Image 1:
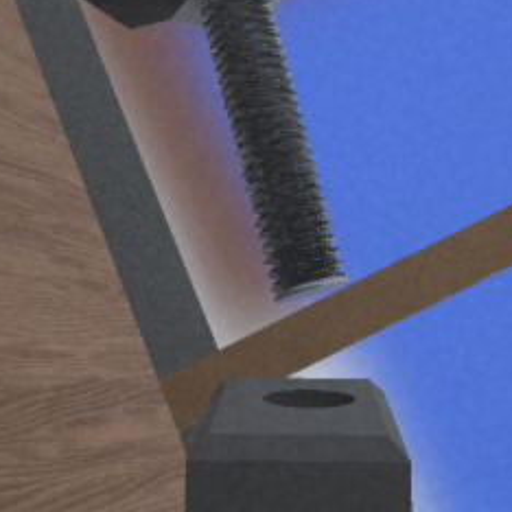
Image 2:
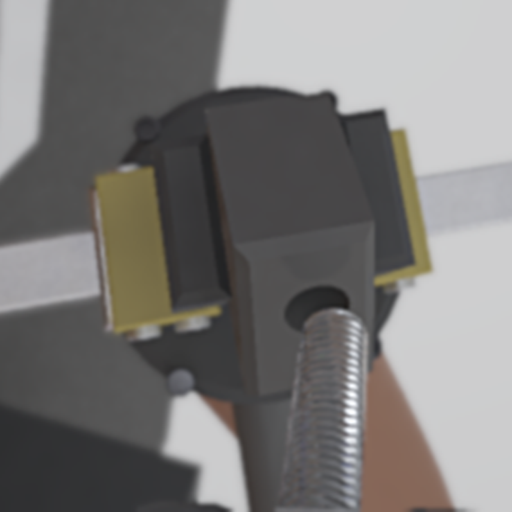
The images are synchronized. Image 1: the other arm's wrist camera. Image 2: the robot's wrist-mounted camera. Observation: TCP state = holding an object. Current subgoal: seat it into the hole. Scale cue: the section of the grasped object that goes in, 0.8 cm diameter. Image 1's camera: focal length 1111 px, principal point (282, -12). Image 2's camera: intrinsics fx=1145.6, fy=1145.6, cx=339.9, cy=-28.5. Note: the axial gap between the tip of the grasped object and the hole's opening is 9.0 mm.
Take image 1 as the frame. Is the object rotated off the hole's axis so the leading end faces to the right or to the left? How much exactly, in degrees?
15.5 degrees right
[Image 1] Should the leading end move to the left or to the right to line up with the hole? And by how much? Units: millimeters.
0.2 mm left
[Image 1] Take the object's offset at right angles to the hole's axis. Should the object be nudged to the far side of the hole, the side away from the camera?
No
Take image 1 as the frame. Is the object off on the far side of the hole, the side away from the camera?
Yes
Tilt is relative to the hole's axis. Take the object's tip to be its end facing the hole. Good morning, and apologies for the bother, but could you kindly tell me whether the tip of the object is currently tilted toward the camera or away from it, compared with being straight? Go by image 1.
Toward
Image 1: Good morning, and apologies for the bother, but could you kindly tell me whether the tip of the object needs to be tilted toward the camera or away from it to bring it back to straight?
Away
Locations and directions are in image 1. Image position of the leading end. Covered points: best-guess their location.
(311, 292)
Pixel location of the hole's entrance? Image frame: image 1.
(309, 398)
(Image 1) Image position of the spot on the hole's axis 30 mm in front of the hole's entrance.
(309, 74)
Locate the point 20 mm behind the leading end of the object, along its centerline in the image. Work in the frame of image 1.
(261, 102)
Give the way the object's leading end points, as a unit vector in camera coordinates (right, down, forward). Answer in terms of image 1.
[0.26, 0.90, -0.35]
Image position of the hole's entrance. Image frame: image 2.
(317, 309)
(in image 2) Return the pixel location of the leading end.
(334, 335)
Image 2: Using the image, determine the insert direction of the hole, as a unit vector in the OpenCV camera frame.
[-0.22, -0.52, 0.82]
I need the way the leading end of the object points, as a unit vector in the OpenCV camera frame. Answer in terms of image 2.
[0.05, -0.36, 0.93]
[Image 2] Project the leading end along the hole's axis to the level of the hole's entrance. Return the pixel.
(318, 278)
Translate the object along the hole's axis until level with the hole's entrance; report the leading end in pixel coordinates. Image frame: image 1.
(311, 387)
